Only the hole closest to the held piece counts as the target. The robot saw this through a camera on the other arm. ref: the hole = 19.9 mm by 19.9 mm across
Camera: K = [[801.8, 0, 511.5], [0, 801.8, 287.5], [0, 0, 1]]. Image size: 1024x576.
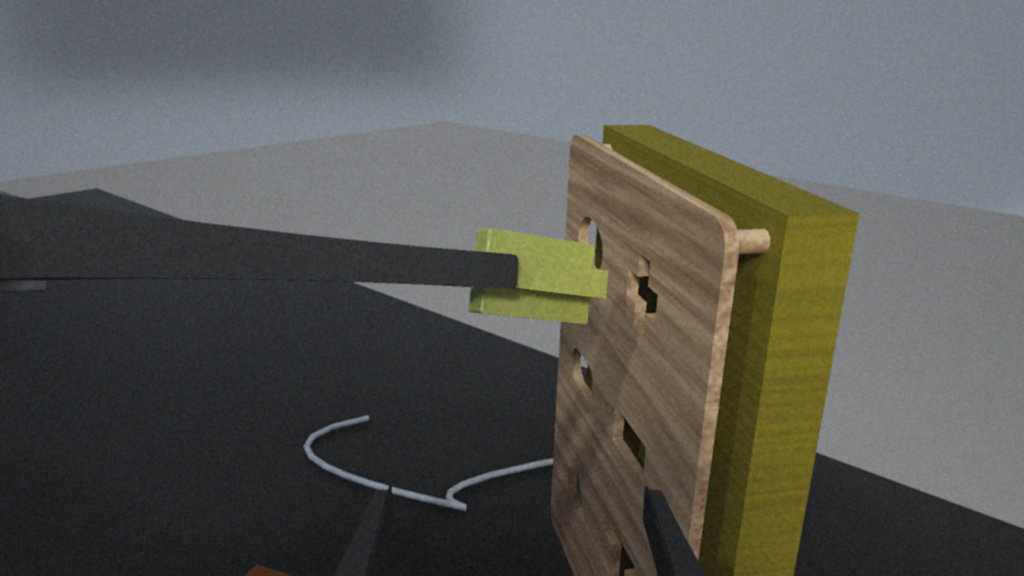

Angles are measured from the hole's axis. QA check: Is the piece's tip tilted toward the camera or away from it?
The tip is tilted 19° away from the camera.

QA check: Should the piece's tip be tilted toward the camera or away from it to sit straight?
The tip should be tilted 19° toward the camera.

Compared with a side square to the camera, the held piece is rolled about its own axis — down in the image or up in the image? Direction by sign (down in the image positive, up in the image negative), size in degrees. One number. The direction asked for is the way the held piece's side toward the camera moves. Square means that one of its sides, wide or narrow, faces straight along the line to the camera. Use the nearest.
-4

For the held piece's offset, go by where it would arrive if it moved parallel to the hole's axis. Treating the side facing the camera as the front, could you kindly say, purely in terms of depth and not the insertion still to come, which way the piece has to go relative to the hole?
Toward the back

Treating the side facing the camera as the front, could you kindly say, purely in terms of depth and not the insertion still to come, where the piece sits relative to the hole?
In front of it

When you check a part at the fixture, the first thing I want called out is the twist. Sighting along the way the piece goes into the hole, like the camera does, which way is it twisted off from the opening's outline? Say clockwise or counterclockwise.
counterclockwise

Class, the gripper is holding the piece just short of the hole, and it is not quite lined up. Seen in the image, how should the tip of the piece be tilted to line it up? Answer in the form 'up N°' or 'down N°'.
up 8°

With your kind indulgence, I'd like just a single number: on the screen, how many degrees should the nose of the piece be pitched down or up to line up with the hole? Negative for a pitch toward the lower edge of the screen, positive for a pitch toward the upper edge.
+8°

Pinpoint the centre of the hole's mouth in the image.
[641, 294]

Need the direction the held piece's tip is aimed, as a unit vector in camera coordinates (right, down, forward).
[0.85, 0.11, 0.51]

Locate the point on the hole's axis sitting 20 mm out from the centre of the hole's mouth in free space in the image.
[564, 298]

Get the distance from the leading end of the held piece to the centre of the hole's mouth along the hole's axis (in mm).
15

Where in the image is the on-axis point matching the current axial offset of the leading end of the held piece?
[583, 297]

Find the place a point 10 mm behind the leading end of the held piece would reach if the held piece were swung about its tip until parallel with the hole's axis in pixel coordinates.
[545, 286]

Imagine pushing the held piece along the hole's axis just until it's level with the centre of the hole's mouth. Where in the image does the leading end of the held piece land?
[642, 281]
